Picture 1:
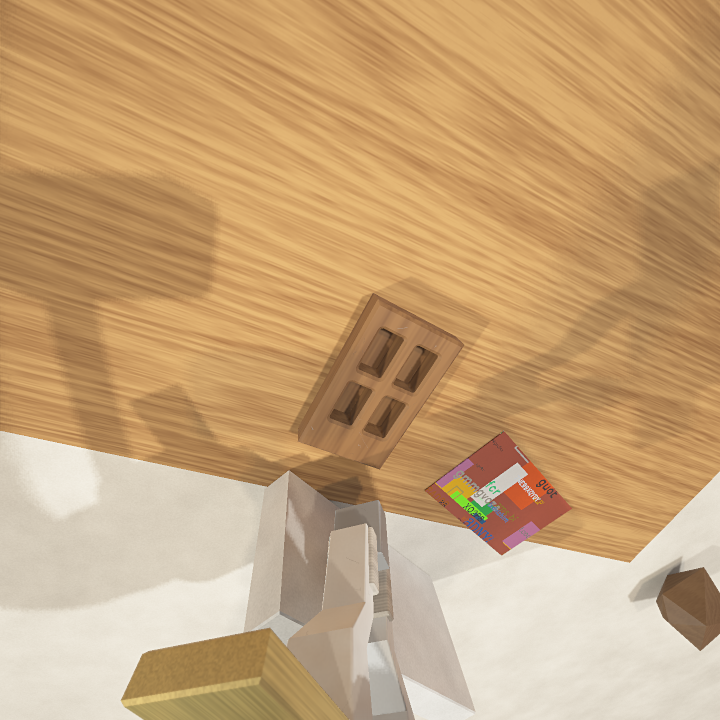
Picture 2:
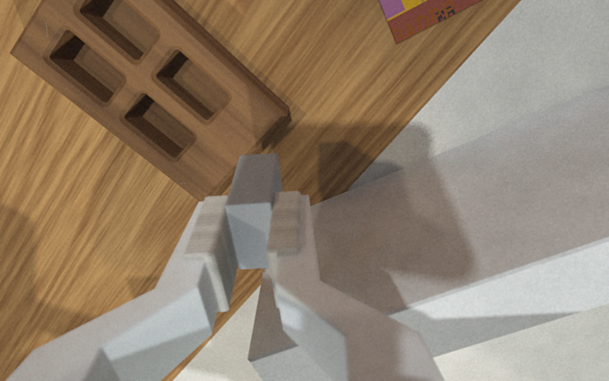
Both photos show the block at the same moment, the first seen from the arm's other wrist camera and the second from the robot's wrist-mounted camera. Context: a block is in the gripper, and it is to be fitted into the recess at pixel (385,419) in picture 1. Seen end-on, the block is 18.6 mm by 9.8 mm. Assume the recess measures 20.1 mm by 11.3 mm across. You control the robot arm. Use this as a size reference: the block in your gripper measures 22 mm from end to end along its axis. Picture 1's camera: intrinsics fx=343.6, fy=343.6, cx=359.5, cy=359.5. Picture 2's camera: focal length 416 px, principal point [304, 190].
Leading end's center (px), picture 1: [360, 512]
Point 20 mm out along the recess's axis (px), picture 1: [395, 448]
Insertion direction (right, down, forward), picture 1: [-0.14, -0.41, 0.90]
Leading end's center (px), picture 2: [263, 184]
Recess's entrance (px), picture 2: [191, 86]
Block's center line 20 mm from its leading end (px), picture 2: [255, 232]
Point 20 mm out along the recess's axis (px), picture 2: [170, 102]
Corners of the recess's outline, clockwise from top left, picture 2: [175, 48], [229, 96], [206, 122], [153, 77]
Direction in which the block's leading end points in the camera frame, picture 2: [0.01, -0.55, 0.84]
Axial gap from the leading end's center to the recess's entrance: 0.0244 m
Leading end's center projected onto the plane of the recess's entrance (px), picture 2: [271, 153]
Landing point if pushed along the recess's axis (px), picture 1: [353, 470]
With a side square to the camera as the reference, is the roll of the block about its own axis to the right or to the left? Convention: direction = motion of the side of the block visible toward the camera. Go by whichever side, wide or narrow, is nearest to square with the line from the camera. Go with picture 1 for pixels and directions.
Left
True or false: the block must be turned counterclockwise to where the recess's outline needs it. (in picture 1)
True
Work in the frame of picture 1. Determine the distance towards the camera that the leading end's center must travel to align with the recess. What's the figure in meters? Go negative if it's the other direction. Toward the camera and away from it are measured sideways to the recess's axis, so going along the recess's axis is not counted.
0.0241
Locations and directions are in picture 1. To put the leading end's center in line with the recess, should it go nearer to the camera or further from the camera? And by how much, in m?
Nearer, 0.0241 m
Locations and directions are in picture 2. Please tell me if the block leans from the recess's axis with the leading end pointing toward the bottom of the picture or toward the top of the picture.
Up
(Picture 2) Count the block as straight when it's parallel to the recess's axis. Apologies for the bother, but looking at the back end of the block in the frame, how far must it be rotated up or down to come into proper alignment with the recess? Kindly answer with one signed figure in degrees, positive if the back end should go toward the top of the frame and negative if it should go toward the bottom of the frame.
+8°
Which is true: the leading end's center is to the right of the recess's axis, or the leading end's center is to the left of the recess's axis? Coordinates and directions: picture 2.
Right
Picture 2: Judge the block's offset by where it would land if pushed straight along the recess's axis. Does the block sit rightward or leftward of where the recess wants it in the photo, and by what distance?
Rightward, 23.3 mm
